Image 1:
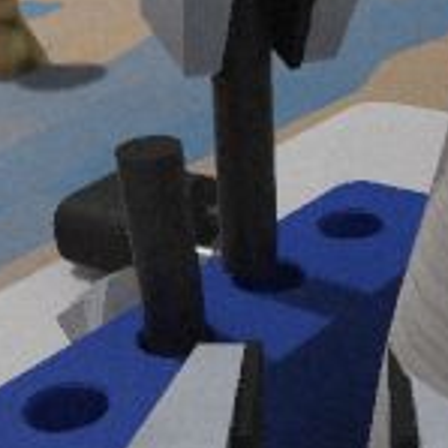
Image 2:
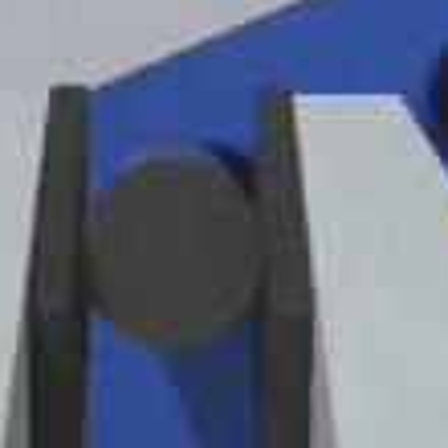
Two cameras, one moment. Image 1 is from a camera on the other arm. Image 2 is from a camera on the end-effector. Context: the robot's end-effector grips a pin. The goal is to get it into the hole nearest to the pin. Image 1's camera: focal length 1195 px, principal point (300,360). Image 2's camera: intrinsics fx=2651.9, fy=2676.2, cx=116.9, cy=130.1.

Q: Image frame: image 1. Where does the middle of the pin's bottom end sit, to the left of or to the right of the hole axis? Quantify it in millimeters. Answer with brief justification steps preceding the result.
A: Leading end at (249,265), hole at (271,274)
Gap along the axis ≈ 1.7 mm
Pushed straight in, it lands at (250,275)
Its miss has a component of 20.7 px left
Scale that way ≈ 5.94 px/mm
Offset = 20.7 / 5.94 = 3.5 mm
Answer: left, 3.5 mm

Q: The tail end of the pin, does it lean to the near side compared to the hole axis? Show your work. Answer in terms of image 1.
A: Leading end at (249,265)
30 mm back along its center line: (242,86)
If it were straight, that would be at (229,92)
The difference has a component of 6.6 px to the far side
At about 2.01 px/mm, that's 6.6 / 2.01 = 3.3 mm
Its tail end leans asin(3.3 / 30) = 6° that way, so its leading end points to the near side
Answer: no

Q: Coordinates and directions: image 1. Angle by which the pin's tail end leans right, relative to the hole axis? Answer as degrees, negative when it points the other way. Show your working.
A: Leading end at (249,265)
30 mm back along its center line: (242,86)
If it were straight, that would be at (229,92)
The difference has a component of 13.1 px right
At about 6.4 px/mm, that's 13.1 / 6.4 = 2.0 mm
Its tail end leans asin(2.0 / 30) = 4° that way, so its leading end points left
Answer: 4

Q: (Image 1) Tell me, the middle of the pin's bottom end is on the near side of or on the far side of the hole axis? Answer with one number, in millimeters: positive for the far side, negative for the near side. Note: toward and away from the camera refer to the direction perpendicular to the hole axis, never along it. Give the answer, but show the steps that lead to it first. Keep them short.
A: Leading end at (249,265), hole at (271,274)
Gap along the axis ≈ 1.7 mm
Pushed straight in, it lands at (250,275)
Its miss has a component of 2.1 px to the far side
Scale that way ≈ 2.66 px/mm
Offset = 2.1 / 2.66 = 0.8 mm
Answer: 0.8
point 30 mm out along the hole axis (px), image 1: (253,102)
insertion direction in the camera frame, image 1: [0.08, 0.85, 0.51]
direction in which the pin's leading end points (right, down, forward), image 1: [0.02, 0.91, 0.41]
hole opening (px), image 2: (214,234)
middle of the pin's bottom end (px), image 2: (172,206)
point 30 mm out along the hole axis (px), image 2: (168,294)
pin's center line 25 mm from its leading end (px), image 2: (171,224)
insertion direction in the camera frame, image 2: [0.13, -0.09, 0.99]
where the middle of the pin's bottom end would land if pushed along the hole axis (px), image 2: (175,204)
